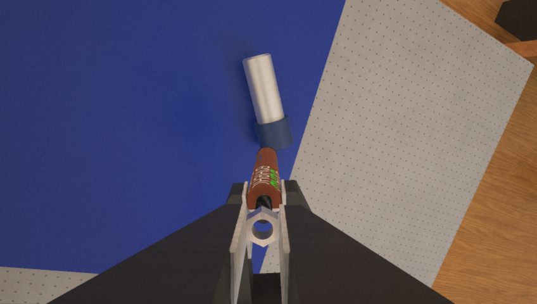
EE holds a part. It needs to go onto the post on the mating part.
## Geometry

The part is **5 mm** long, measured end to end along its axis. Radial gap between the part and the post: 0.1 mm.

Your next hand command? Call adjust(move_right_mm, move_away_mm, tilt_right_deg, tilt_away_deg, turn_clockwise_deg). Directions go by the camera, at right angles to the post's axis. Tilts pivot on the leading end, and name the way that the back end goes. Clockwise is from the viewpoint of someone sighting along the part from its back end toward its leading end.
adjust(0.0, -0.1, 0, 0, 0)
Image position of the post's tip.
[263, 215]
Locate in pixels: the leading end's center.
[262, 222]
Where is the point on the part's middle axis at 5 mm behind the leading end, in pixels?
[262, 229]
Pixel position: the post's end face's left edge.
[254, 215]
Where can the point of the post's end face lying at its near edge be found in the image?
[263, 207]
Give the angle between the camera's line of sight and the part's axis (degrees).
24 degrees
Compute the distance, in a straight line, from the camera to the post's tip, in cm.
9.7 cm
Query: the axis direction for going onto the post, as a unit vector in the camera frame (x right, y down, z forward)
[0.01, -0.17, 0.99]
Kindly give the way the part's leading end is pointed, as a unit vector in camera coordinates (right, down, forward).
[0.01, -0.17, 0.99]
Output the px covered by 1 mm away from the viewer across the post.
2.9
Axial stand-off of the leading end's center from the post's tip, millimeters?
5.3 mm
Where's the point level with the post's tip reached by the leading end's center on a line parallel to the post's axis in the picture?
[263, 215]
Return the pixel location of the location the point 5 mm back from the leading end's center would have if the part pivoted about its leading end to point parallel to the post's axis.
[262, 229]
